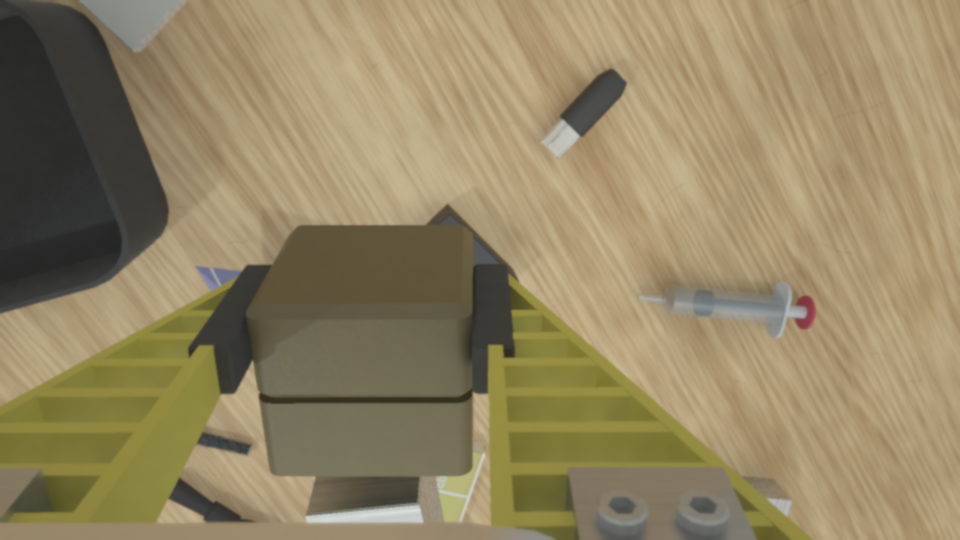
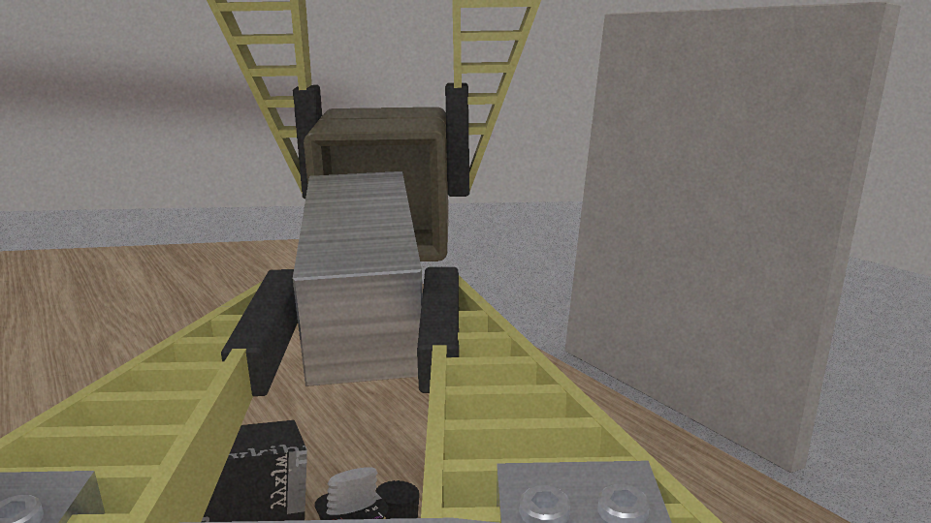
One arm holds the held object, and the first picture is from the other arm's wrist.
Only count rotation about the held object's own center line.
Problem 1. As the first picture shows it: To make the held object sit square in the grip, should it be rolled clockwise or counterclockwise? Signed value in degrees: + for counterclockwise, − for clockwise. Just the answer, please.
0
